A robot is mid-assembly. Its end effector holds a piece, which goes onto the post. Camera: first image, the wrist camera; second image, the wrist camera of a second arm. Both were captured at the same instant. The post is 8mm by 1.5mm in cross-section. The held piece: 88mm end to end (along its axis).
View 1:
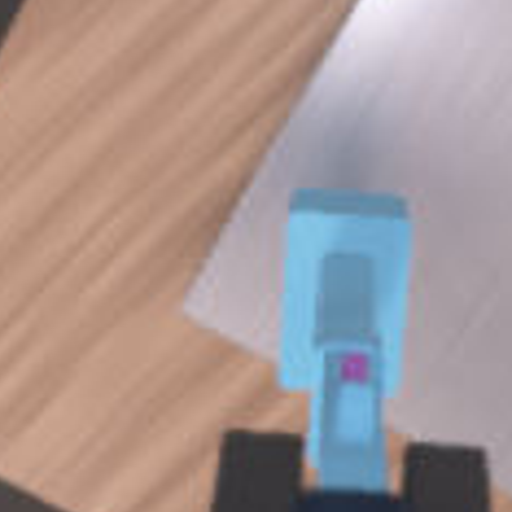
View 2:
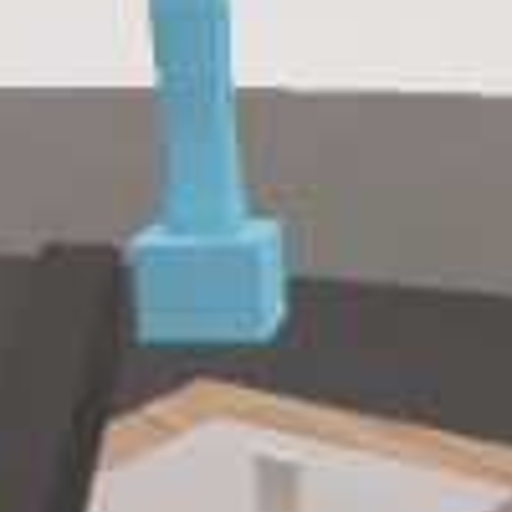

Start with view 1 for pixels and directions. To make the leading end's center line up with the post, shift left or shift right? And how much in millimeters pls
Left, 4.5 mm
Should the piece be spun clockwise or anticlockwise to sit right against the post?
clockwise
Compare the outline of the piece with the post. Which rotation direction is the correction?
Clockwise
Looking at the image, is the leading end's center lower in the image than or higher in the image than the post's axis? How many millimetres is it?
Higher, 8.9 mm
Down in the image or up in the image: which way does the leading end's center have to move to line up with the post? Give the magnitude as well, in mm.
Down, 8.9 mm
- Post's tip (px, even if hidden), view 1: [307, 305]
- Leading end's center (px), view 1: [343, 273]
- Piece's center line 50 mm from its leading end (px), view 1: [346, 416]
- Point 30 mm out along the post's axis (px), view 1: [302, 376]
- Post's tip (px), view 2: [277, 454]
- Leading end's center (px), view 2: [214, 326]
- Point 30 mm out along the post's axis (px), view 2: [263, 259]
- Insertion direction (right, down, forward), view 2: [0.05, 0.92, 0.38]
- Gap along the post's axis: 18.6 mm
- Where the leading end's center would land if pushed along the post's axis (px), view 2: [224, 443]
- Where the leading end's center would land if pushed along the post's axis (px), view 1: [342, 238]
